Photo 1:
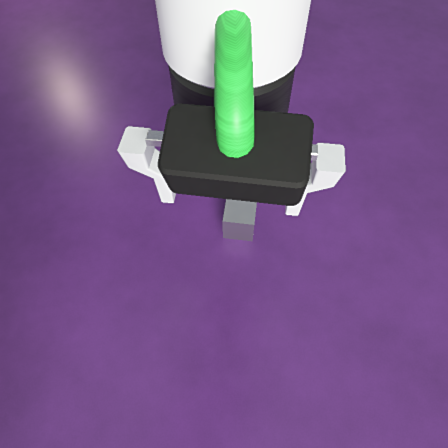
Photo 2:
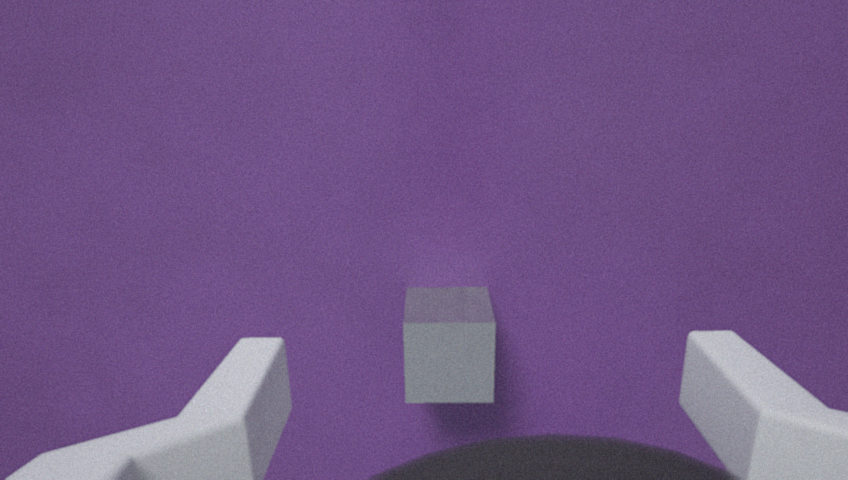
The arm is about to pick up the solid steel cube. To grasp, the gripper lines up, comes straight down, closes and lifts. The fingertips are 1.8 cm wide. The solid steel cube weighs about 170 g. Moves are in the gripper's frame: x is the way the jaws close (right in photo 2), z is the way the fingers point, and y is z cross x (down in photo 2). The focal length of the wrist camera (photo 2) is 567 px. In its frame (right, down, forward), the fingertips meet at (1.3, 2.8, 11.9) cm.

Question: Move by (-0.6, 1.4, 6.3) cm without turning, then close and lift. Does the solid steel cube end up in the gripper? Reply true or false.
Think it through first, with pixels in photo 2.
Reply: Open fingertips: (319, 310) and (576, 306)
Their height above the table: 1.7 cm
Way in: clear.
The fingers overlap it by 1.1 cm from their tips.
Width at the pads: 2.7 cm
Once gripped, the pads press on it head-on.
Weight: about 170 g
Center of mass: (448, 342), 1.1 cm horizontally from the middle of where it's gripped
The pads can hold that.
Answer: true
